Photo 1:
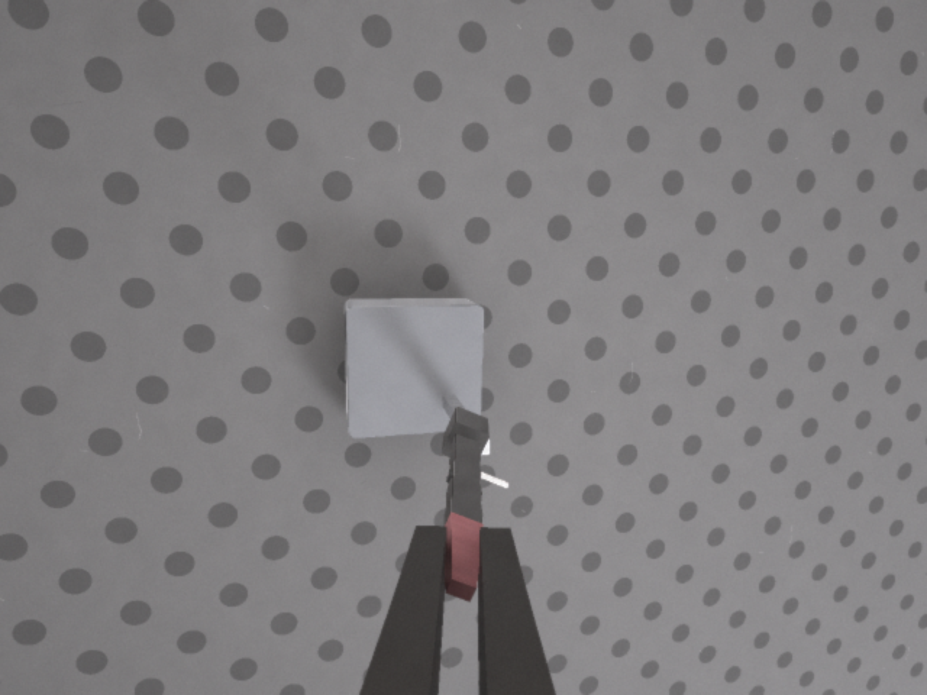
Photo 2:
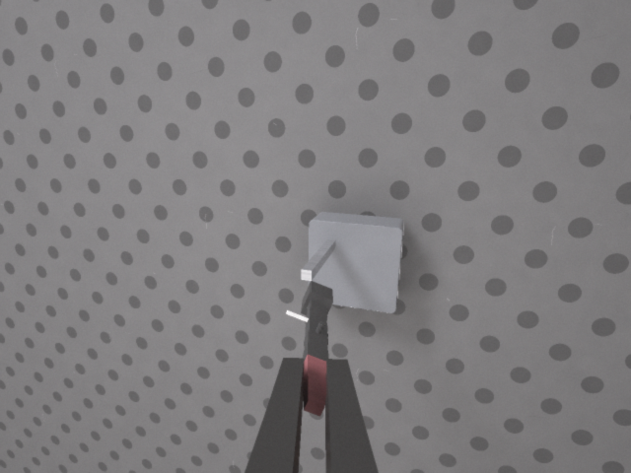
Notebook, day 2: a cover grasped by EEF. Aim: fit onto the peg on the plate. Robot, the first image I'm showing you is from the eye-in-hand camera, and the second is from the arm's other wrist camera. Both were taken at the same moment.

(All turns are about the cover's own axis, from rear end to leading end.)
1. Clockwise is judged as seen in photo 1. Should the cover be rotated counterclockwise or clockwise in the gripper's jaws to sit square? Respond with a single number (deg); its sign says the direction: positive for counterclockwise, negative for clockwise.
21
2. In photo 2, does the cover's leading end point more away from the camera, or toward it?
away
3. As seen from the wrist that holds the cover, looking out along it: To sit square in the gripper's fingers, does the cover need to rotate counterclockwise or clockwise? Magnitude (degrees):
counterclockwise, 21 deg
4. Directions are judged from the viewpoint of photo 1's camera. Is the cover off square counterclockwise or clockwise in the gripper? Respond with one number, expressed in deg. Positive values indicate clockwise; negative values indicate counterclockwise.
21
